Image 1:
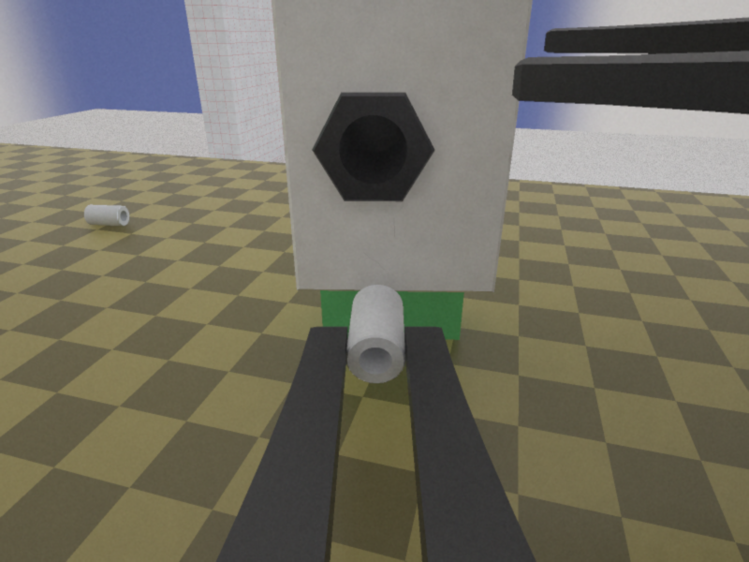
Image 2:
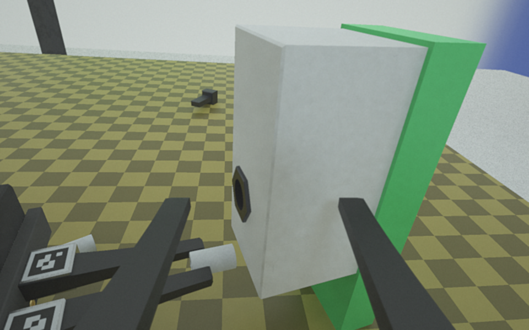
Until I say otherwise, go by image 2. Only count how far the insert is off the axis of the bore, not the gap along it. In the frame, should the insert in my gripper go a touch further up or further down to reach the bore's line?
up
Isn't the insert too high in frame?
No
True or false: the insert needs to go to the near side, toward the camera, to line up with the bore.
True
